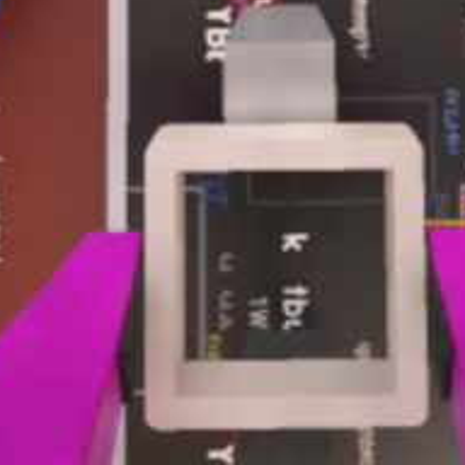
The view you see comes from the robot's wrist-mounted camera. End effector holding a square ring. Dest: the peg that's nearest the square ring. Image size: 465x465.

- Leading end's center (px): (285, 254)
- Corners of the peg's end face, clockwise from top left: (224, 42), (334, 41), (335, 153), (224, 154)
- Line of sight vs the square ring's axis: 23°

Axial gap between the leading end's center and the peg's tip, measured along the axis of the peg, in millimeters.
Hard to tell when looking along the axis: roughly 0 to 3 mm. A look from the side would help.
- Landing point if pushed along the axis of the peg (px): (285, 249)

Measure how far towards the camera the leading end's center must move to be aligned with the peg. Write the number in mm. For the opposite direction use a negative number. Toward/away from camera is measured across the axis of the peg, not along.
19

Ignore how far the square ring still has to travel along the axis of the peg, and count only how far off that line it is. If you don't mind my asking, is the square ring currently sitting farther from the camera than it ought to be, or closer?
farther

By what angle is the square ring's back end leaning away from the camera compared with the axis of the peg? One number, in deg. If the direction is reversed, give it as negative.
0

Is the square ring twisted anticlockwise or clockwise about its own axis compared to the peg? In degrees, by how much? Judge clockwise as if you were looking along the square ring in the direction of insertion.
0°

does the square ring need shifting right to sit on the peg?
no

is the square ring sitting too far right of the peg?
yes
